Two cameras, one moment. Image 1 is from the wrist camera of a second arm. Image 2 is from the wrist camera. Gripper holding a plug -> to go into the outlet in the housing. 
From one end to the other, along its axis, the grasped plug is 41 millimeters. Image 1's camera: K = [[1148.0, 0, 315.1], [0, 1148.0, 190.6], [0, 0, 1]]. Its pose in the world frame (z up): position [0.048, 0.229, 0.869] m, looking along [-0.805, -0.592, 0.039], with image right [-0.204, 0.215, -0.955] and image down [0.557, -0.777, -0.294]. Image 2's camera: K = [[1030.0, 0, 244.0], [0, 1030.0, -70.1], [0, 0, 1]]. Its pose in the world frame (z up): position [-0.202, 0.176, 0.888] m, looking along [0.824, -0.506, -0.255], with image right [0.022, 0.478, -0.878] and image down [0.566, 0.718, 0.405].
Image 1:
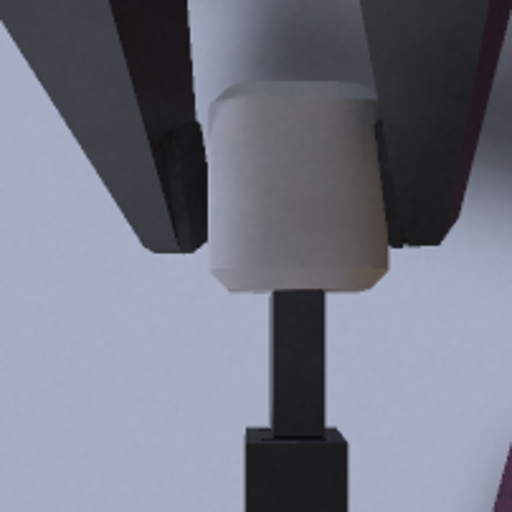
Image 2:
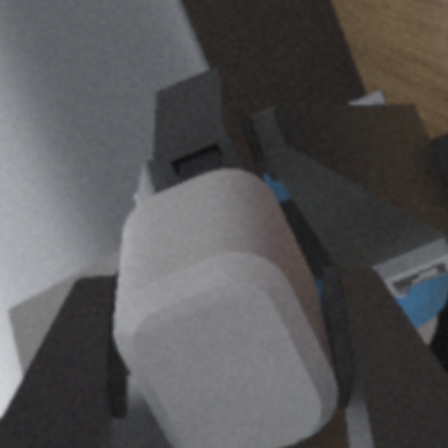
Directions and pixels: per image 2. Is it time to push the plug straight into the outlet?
Yes. It's lined up and straight, so slide it straight in.

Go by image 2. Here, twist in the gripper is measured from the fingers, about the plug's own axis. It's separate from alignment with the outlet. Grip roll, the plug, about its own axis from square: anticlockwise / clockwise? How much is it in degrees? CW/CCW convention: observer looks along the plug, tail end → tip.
23.2 degrees anticlockwise

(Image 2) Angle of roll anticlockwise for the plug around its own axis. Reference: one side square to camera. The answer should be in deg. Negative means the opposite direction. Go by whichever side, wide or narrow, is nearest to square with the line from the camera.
20.2
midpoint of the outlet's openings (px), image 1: (293, 434)
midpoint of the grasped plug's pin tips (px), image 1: (296, 433)
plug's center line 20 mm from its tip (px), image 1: (296, 269)
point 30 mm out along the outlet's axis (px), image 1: (293, 190)
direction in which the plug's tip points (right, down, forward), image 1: [0.00, 0.99, -0.11]
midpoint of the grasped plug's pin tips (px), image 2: (216, 194)
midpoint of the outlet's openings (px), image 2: (214, 194)
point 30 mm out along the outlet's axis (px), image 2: (221, 315)
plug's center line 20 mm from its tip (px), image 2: (221, 269)
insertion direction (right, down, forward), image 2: [-0.06, -0.26, 0.96]
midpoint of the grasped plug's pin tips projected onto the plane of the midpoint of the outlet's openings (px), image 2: (216, 193)
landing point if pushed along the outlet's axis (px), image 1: (296, 434)

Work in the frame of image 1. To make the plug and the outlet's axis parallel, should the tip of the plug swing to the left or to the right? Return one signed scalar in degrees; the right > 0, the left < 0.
-0.1
